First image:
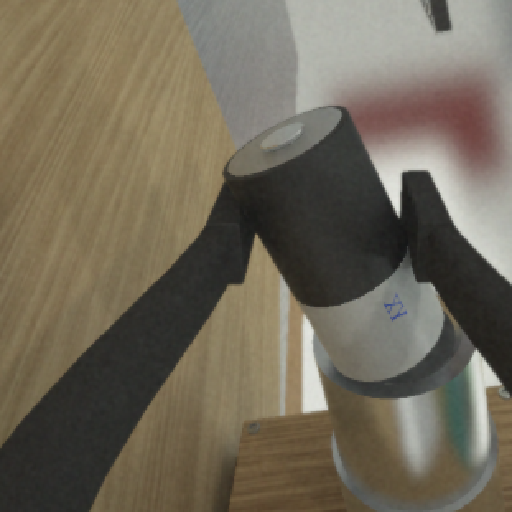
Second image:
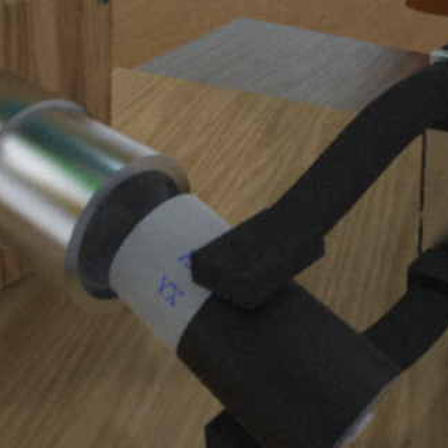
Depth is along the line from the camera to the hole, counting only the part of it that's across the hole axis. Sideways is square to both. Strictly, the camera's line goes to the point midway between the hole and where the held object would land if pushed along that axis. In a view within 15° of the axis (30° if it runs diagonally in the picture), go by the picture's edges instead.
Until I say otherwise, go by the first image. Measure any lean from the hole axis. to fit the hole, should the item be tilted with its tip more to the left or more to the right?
left

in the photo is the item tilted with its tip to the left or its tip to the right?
right

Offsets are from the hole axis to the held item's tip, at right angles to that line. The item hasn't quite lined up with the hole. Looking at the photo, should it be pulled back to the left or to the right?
It should be pulled back to the right.

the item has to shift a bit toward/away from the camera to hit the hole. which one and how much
away, 4.4 mm

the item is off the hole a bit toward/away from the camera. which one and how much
toward, 4.4 mm

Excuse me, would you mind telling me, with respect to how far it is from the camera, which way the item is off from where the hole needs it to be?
Too near the camera
